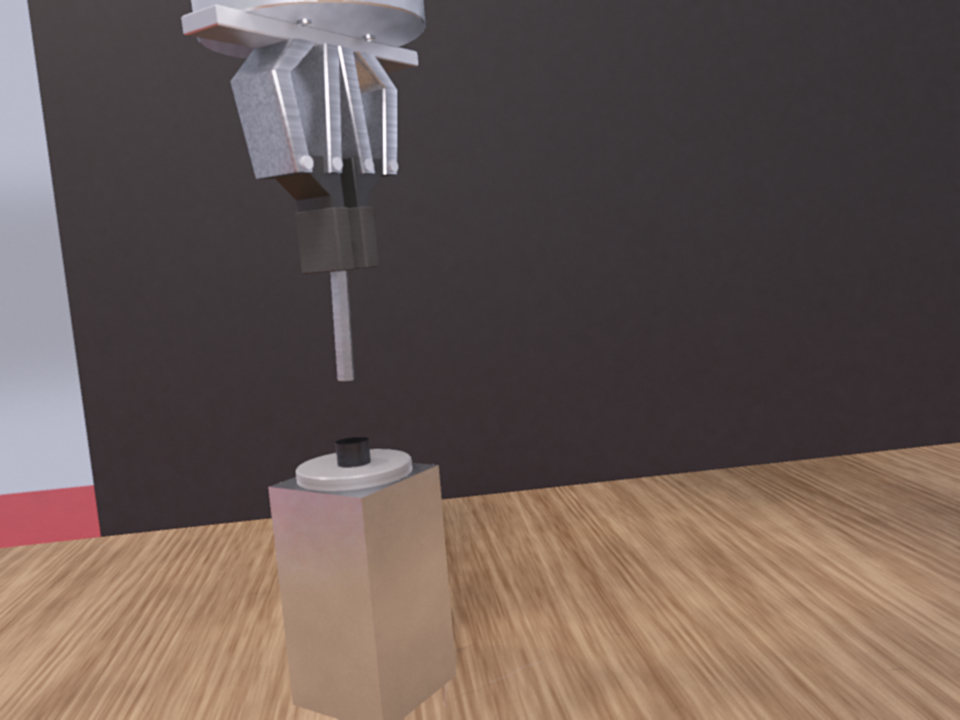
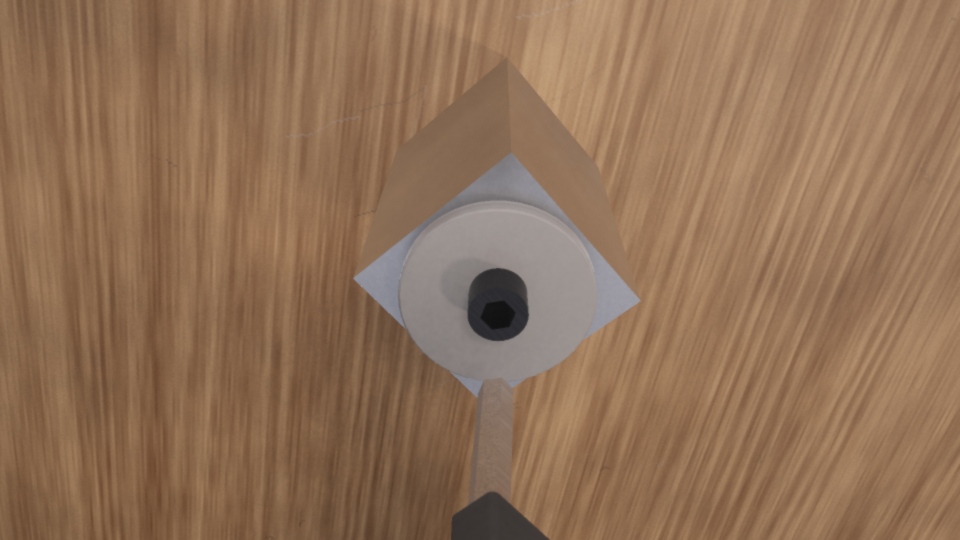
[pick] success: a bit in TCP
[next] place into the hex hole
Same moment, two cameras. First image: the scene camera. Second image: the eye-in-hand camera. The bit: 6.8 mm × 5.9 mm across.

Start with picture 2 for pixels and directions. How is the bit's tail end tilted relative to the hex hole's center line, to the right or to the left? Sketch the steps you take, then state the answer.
Tip at [495, 390]
20 mm back along its center line: [491, 462]
If it were straight, that would be at [495, 461]
The difference has a component of 4.0 px to the left
At about 6.03 px/mm, that's 4.0 / 6.03 = 0.7 mm
Its tail end leans asin(0.7 / 20) = 2° that way, so its tip points to the right
So: left

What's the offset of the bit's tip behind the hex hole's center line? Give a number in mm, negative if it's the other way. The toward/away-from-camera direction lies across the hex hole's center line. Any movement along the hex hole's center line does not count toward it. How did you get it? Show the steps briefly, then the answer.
Picture 2: tip at [495, 390], hex hole at [498, 315]
Picture 1: tip at [346, 380], hex hole at [352, 440]
Let g be the gap along the axis, d the offset away from picture 2's camera, and s the offset to the right in picture 2
s ≈ -0.4 mm
In picture 2 it looks 14.0 mm out along the axis: 0.51 g + 0.86 d = 14.0
In picture 1 it looks 23.4 mm out along the axis: 0.98 g + 0.2 d - 0.03 s = 23.4
Solving: g = 23.4 mm, d = 2.4 mm
So: 2.4
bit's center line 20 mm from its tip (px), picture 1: [342, 328]
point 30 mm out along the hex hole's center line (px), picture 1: [344, 363]
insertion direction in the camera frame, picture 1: [0.08, 0.99, 0.12]
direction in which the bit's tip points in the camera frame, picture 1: [0.05, 0.99, 0.10]
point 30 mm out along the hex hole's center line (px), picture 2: [498, 400]
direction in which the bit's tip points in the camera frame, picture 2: [0.05, -0.47, 0.88]
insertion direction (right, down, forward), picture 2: [0.02, -0.46, 0.89]
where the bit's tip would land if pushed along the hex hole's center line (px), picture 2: [496, 325]
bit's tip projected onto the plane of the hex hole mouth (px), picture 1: [352, 439]

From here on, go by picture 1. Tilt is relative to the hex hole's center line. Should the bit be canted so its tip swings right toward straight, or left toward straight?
Right

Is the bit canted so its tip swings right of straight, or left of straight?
Left
